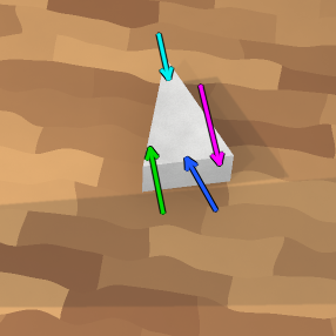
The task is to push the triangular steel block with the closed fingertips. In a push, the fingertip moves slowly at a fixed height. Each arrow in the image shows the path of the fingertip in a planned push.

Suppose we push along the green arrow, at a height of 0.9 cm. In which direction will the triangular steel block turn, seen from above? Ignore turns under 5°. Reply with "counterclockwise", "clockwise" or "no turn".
clockwise
